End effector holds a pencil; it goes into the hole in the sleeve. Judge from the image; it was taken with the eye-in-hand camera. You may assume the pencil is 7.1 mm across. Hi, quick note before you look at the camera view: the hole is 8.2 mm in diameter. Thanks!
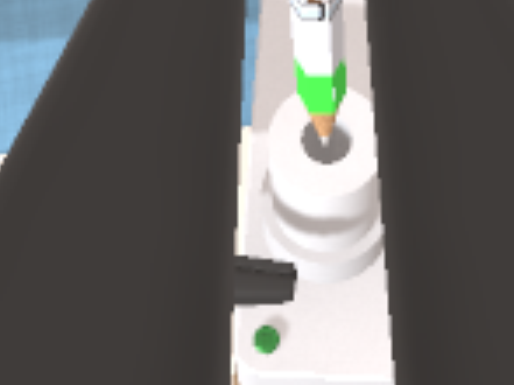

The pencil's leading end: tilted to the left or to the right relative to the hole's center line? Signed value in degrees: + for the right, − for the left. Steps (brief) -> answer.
Leading end at (325, 142)
30 mm back along its center line: (319, 51)
If it were straight, that would be at (325, 59)
The difference has a component of 6.4 px to the left
At about 7.12 px/mm, that's 6.4 / 7.12 = 0.9 mm
Its rear end leans asin(0.9 / 30) = 2° that way, so its leading end points to the right
Final answer: 2
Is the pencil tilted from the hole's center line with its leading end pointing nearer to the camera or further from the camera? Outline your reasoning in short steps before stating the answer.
If it were straight, the pencil would be seen about 22° from end-on
It's seen about 24° from end-on
Its rear end leans 24 - 22 = 2° further from the camera, so its leading end points nearer to the camera
Final answer: Nearer
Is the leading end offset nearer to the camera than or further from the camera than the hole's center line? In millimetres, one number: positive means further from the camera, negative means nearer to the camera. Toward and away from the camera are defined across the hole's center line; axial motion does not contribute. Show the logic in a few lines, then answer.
Leading end at (325, 142), hole at (326, 139)
Gap along the axis ≈ 6.2 mm
Pushed straight in, it lands at (325, 157)
Its miss has a component of 18.4 px nearer to the camera
Scale that way ≈ 6.06 px/mm
Offset = 18.4 / 6.06 = 3.0 mm
Final answer: -3.0
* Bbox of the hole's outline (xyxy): [301, 115, 352, 164]
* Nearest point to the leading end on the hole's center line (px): (326, 123)
